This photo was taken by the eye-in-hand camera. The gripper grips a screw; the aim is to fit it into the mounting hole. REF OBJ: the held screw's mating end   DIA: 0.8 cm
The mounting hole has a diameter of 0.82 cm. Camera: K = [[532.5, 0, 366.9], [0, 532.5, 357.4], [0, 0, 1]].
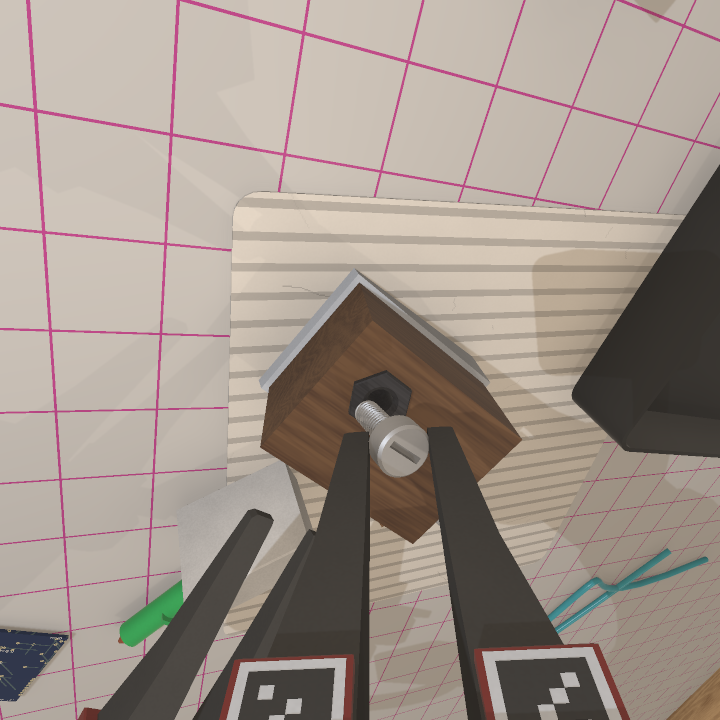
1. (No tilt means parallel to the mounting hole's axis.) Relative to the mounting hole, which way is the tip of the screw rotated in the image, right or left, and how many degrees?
Left, 17 degrees
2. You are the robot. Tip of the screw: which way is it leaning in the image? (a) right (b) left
b
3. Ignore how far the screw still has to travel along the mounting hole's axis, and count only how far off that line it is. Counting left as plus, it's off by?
4.8 mm
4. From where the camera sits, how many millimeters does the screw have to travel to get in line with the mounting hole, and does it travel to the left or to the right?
4.8 mm, to the right
